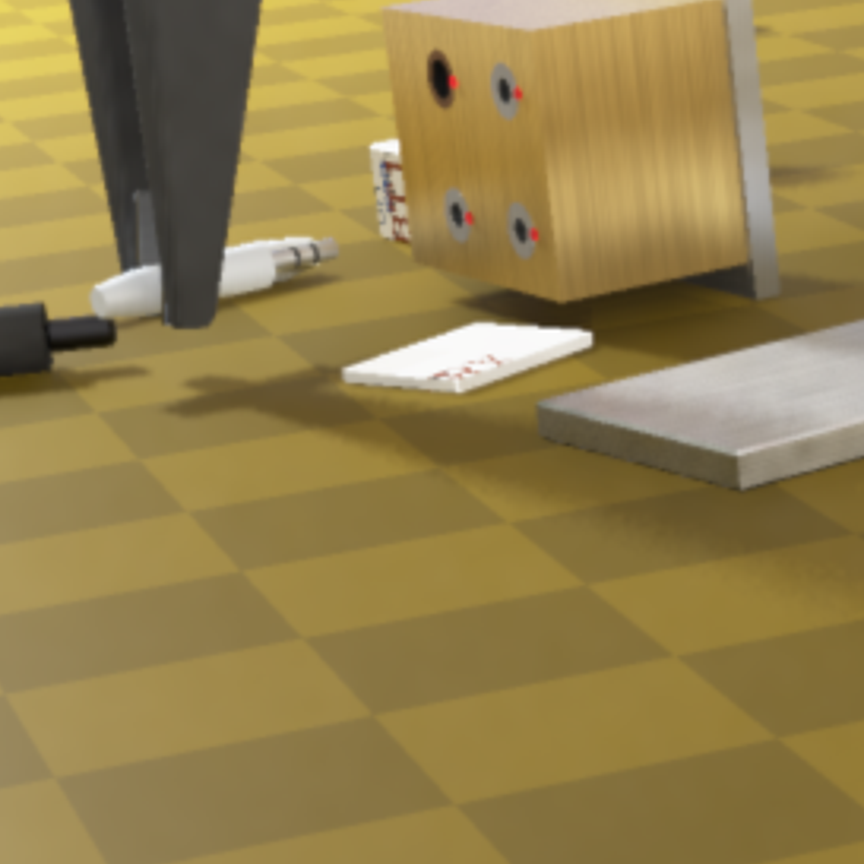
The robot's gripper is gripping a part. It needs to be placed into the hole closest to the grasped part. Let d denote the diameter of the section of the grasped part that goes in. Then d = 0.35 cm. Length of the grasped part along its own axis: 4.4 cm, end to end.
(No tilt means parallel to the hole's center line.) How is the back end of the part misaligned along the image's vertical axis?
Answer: Tilted down

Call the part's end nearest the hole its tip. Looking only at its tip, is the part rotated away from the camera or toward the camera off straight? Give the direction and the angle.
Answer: Away from the camera, 8°

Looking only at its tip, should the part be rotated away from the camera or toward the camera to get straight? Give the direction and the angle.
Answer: Toward the camera, 8°

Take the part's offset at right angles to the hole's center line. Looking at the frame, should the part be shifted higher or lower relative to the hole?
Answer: Higher

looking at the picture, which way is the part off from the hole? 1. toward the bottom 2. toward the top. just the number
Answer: 1

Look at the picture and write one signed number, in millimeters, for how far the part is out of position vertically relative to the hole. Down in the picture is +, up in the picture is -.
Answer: +1.4 mm

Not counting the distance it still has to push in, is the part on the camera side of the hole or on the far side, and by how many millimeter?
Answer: On the far side, 2.1 mm.
